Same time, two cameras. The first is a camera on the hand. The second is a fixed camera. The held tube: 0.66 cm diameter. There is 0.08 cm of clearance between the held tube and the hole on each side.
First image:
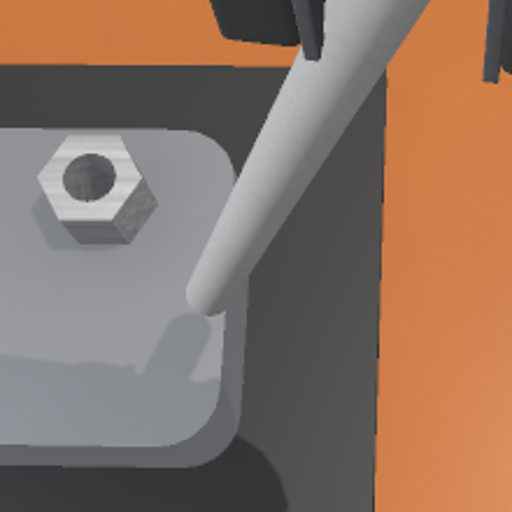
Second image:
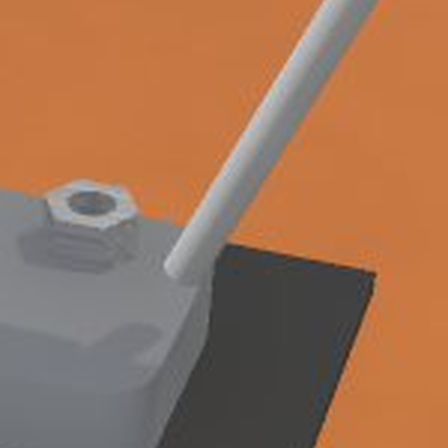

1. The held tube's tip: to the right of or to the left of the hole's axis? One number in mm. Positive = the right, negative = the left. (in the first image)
20
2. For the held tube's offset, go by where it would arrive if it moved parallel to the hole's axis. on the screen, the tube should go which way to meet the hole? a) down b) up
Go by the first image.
b
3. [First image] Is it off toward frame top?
No
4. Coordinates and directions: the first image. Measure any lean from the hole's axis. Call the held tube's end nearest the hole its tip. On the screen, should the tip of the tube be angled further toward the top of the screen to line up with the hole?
No
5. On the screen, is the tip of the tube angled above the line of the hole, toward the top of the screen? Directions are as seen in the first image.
Yes
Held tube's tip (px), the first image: x=208, y=294
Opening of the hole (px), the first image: x=89, y=177
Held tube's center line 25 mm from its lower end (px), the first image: x=241, y=235
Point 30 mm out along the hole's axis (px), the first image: x=4, y=57
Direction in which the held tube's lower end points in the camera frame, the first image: [-0.37, 0.14, 0.92]
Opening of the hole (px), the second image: x=91, y=203
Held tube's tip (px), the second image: x=183, y=271
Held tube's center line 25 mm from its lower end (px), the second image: x=252, y=159
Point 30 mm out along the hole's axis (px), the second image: x=101, y=40
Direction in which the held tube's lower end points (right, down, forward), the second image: [-0.43, 0.65, 0.62]
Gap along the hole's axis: 3 mm
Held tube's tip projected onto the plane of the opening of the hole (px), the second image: x=181, y=288
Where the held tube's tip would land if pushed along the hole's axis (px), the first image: x=213, y=302
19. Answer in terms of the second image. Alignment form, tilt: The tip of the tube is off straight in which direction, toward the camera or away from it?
The tip is off straight by 9° away from the camera.
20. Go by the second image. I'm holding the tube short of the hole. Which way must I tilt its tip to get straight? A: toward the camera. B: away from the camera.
A
